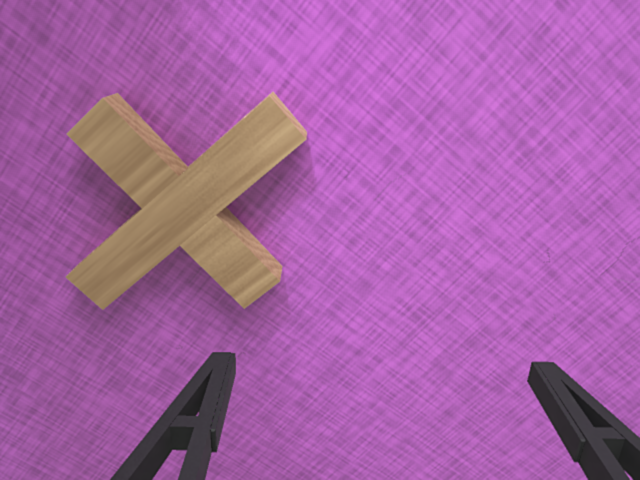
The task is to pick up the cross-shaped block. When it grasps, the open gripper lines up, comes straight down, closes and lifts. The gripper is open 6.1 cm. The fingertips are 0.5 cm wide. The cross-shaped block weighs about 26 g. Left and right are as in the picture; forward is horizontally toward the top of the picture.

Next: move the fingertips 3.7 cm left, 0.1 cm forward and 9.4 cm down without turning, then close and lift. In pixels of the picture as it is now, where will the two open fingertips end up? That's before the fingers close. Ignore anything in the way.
[174, 209] and [337, 215]

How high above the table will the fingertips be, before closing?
0.5 cm

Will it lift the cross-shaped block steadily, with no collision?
No

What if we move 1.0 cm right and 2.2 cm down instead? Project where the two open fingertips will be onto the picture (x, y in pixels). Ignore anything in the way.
[291, 308] and [536, 316]
